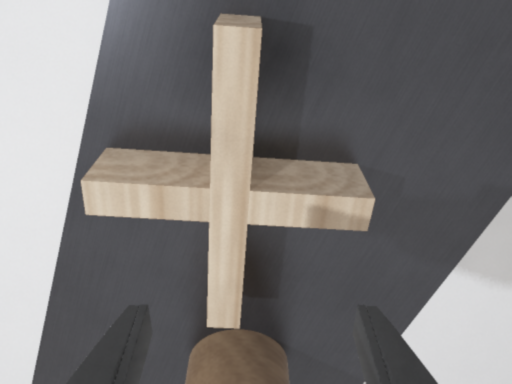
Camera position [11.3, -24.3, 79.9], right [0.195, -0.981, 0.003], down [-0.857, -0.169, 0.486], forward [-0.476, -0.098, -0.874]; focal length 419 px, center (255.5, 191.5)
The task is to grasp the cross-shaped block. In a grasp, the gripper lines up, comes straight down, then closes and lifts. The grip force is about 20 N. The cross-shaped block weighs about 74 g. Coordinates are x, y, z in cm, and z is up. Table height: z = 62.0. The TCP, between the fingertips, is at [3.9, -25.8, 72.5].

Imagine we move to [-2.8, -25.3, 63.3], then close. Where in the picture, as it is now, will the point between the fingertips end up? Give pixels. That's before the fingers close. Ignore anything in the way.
[218, 274]

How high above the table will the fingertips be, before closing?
1.3 cm

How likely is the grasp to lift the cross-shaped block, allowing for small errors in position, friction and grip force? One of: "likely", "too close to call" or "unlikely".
likely

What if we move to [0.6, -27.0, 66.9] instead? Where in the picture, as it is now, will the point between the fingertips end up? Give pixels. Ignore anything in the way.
[266, 275]
